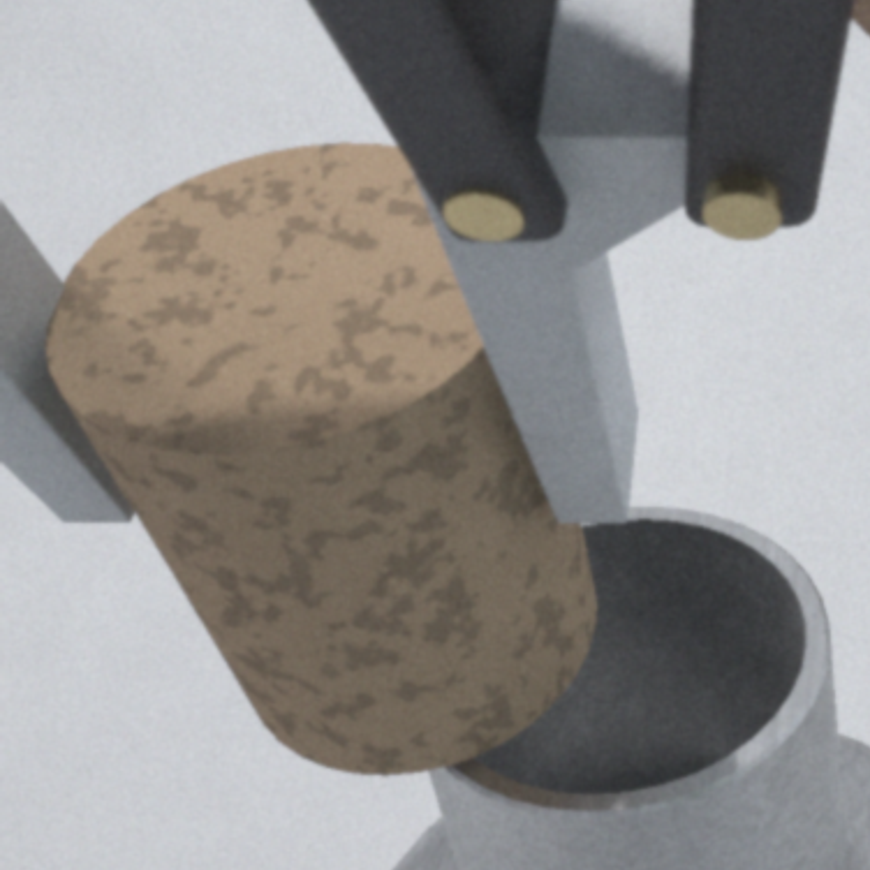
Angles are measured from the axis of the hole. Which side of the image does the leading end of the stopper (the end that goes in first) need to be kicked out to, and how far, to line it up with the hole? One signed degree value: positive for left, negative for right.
3°
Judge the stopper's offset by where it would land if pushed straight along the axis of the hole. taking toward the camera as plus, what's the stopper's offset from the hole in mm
-6.3 mm
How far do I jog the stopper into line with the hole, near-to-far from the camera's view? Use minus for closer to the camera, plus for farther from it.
-6.3 mm
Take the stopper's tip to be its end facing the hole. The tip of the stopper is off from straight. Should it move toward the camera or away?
toward
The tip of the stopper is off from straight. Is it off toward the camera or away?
away
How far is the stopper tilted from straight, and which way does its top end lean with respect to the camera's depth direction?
4 degrees, top end toward the camera
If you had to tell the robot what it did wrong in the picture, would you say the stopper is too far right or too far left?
I'd say it's too far left.
